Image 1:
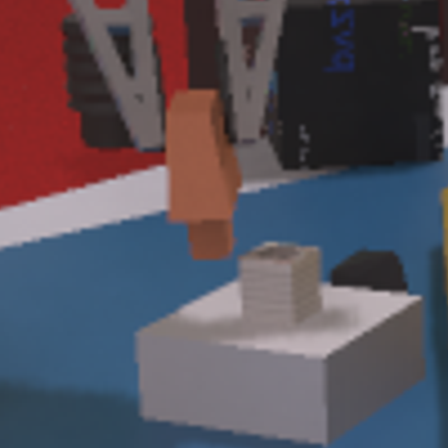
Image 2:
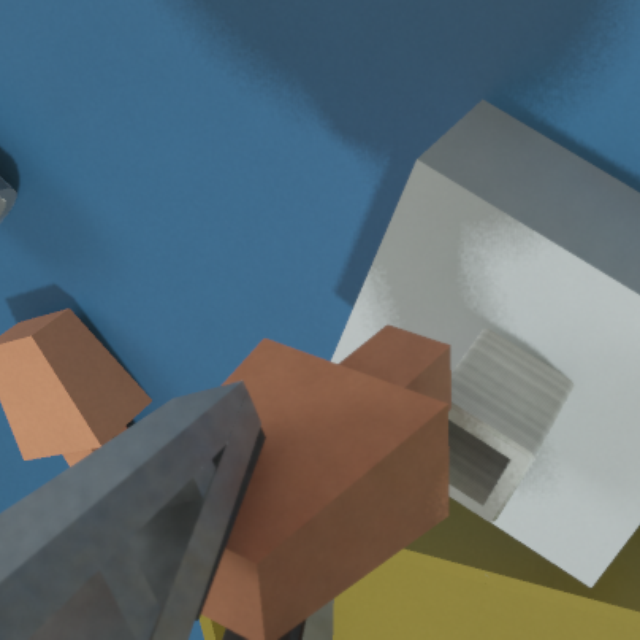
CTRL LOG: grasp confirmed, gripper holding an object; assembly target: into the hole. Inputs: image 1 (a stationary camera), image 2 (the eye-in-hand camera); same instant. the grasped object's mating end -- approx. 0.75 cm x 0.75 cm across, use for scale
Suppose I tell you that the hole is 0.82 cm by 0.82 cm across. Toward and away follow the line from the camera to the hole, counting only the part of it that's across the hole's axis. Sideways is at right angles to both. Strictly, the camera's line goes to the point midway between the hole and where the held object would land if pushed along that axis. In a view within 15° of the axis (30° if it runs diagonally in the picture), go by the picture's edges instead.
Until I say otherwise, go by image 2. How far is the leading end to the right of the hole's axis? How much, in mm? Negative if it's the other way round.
-9.3
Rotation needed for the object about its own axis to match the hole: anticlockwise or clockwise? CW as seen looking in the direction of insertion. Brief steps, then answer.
Across its leading end, its midline runs from (389, 354) to (452, 376)
Matched to the hole, that would run from (392, 342) to (450, 388)
So it's rolled about 24° anticlockwise
So: Clockwise
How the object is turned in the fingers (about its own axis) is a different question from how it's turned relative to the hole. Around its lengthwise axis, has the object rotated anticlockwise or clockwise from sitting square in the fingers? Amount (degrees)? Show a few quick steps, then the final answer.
Across its leading end, its midline runs from (389, 354) to (452, 376)
Square in the fingers, that would run from (391, 363) to (451, 367)
So it's rolled about 16° clockwise
So: 16 degrees clockwise
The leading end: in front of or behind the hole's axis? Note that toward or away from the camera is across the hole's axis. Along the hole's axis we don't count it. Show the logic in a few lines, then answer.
Image 2: leading end at (420, 365), hole at (464, 462)
Image 1: leading end at (213, 252), hole at (278, 252)
Let g be the gap along the axis, d the offset away from image 2's camera, and s the offset to the right in image 2
s ≈ -9.3 mm
In image 2 it looks -5.4 mm out along the axis: 0.74 g + 0.67 d + 0.04 s = -5.4
In image 1 it looks 0.6 mm out along the axis: 0.96 g - 0.16 d + 0.22 s = 0.6
Solving: g = 1.3 mm, d = -8.9 mm
So: In front
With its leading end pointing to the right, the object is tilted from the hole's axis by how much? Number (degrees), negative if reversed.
+8
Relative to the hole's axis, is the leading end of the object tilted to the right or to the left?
Right
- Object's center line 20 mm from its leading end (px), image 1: (200, 157)
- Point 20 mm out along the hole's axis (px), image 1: (273, 154)
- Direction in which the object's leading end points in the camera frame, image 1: [0.06, 0.90, 0.44]
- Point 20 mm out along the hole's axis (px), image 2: (371, 608)
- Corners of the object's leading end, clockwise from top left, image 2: (388, 323), (452, 344), (452, 408), (391, 385)
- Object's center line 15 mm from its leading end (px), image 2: (326, 449)
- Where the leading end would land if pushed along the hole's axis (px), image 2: (426, 358)
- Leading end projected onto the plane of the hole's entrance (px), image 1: (214, 258)
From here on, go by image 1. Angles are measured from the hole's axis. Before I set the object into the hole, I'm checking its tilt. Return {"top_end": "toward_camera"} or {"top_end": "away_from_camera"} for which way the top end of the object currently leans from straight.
{"top_end": "toward_camera"}
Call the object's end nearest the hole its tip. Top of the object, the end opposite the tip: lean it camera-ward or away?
Away
